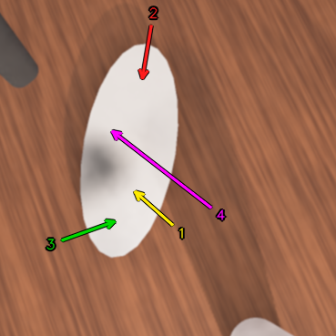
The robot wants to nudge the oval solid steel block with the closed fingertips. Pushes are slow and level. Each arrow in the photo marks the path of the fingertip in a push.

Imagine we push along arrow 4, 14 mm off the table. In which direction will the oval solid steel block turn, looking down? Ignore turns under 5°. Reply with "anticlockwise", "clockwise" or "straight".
straight
